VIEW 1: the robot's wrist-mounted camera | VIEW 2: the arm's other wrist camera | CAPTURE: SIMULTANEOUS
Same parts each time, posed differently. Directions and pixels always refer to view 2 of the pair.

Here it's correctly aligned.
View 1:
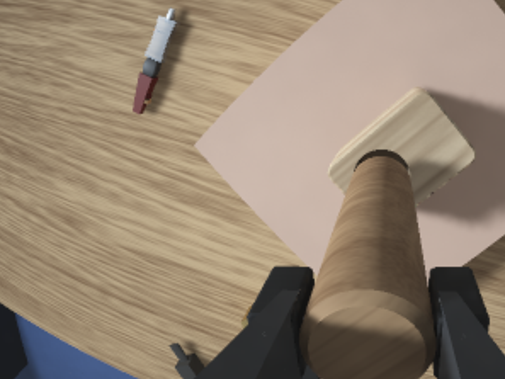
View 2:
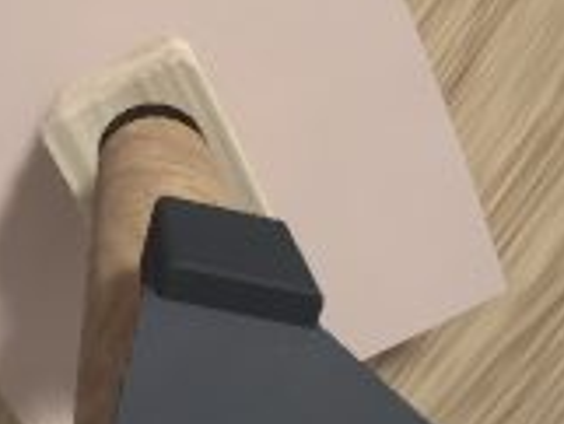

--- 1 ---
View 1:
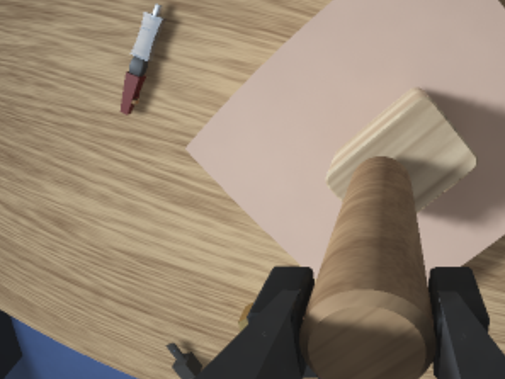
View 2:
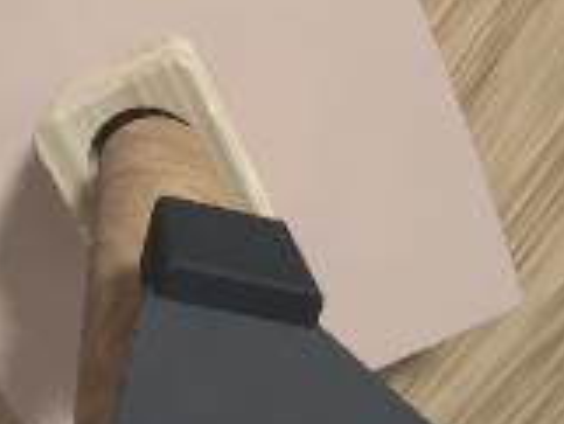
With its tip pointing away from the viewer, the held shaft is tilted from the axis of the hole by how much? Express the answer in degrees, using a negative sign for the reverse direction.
1.0
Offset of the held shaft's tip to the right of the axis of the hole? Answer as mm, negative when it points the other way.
2.1

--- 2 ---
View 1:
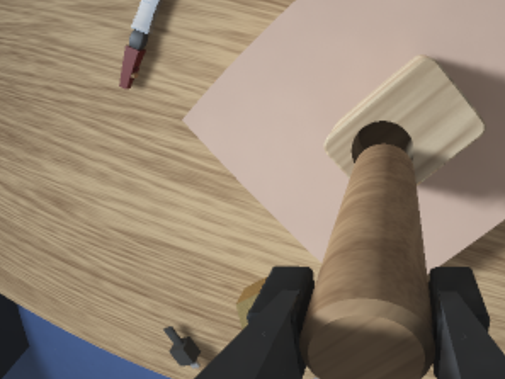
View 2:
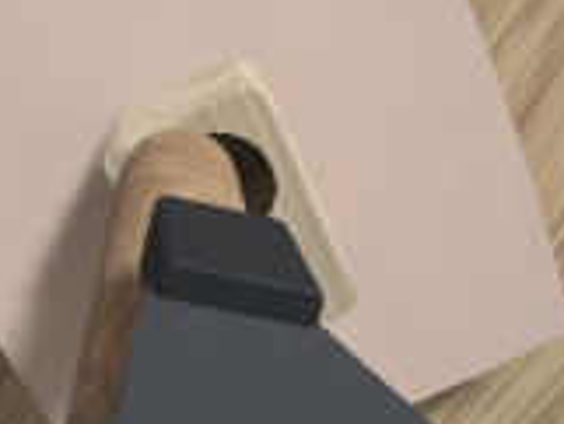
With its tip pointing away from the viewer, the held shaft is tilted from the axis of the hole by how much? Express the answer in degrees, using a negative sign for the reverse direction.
0.7
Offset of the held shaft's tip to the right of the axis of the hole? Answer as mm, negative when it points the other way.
-8.4

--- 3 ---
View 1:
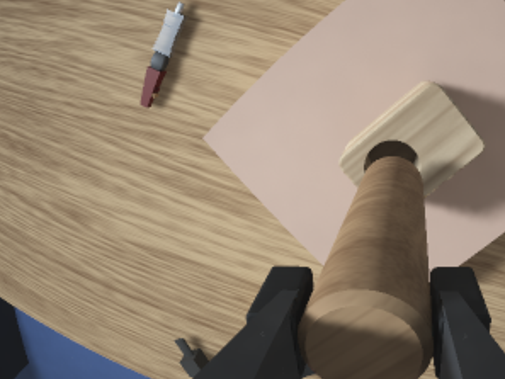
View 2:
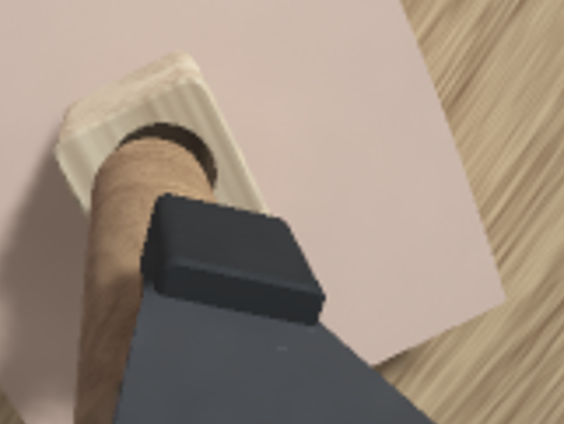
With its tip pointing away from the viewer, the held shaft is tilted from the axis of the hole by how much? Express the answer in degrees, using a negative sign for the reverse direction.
2.8
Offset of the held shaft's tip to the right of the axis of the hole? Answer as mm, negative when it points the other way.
-3.3

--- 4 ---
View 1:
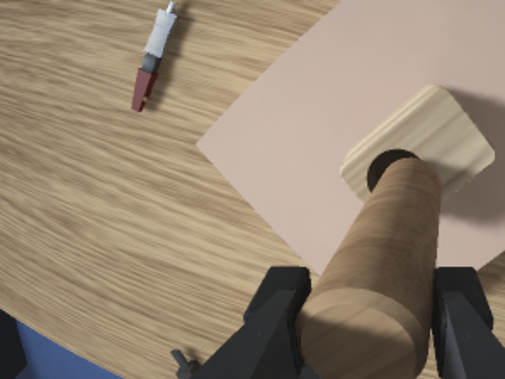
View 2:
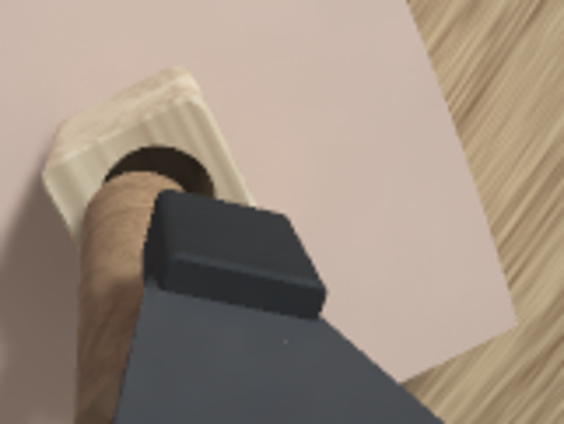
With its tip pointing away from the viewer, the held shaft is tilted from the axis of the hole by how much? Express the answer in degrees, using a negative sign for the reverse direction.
7.3
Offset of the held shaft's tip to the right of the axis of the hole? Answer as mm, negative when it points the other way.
-4.4

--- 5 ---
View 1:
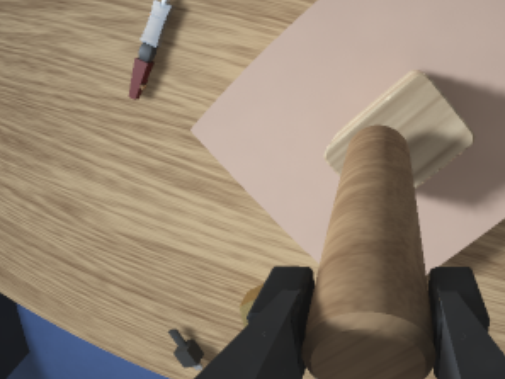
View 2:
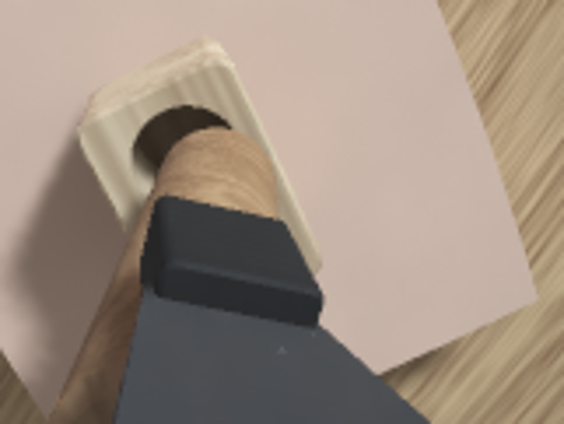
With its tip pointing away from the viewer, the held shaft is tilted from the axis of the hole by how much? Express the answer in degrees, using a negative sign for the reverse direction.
2.4
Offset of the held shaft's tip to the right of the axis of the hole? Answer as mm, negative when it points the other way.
5.8
